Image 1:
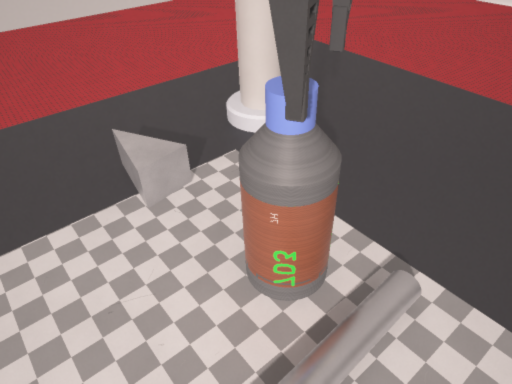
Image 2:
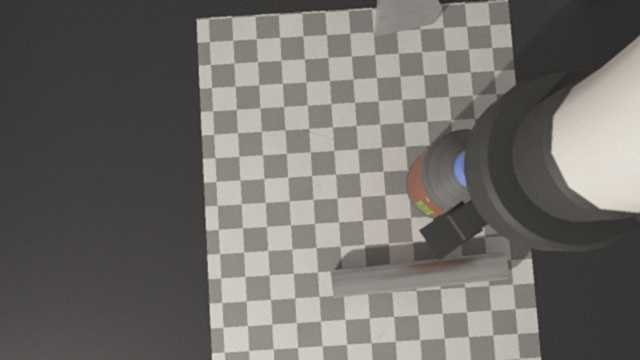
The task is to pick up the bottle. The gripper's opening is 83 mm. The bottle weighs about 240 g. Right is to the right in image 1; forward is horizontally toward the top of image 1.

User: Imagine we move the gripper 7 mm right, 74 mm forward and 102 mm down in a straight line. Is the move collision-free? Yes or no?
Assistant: No
